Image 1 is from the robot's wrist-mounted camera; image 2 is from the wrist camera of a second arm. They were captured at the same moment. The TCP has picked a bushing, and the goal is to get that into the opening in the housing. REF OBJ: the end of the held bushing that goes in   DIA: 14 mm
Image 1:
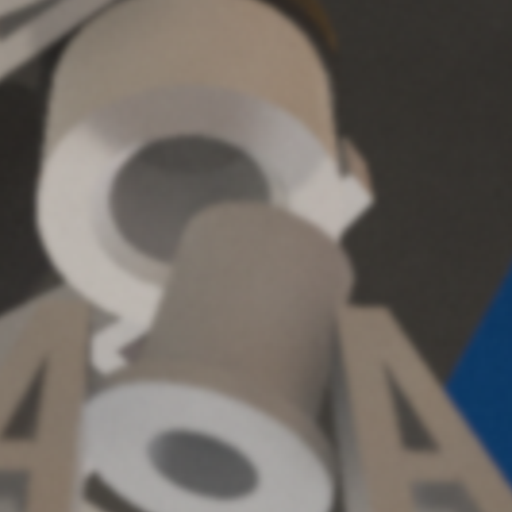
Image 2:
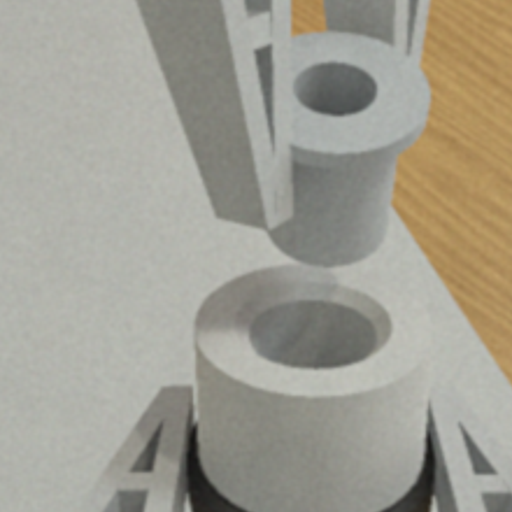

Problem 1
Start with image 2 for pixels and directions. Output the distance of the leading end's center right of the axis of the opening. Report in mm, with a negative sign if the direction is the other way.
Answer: +1.2

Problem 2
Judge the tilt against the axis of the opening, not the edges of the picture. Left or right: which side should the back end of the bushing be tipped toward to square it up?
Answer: Left

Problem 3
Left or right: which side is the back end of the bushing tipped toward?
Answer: Right

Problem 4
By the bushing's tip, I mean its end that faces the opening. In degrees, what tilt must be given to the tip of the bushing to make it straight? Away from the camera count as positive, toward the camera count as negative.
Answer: -20.1°

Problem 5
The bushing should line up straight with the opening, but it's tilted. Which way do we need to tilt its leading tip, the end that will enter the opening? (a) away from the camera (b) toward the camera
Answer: b

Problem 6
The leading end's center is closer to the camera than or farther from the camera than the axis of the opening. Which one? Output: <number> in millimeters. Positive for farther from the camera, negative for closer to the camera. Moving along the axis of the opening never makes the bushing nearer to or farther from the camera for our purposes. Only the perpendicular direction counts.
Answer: +6.5

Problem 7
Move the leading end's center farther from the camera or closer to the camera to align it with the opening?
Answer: Closer
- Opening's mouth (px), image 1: (190, 213)
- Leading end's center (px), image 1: (266, 261)
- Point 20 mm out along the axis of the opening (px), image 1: (190, 374)
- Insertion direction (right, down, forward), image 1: [0.04, -0.48, 0.88]
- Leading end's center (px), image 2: (326, 219)
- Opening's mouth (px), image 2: (313, 322)
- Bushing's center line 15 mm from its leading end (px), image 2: (333, 120)
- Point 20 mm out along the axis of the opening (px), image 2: (316, 158)
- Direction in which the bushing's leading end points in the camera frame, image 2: [-0.01, 0.72, 0.69]
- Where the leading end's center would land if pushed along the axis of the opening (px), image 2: (324, 292)
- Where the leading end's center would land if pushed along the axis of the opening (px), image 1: (261, 190)

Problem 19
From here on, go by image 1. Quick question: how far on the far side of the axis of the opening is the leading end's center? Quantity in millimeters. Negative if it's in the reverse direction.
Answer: -2.3

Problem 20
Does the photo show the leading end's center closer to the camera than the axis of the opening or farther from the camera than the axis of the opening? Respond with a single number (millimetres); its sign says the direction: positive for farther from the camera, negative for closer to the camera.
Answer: -2.3
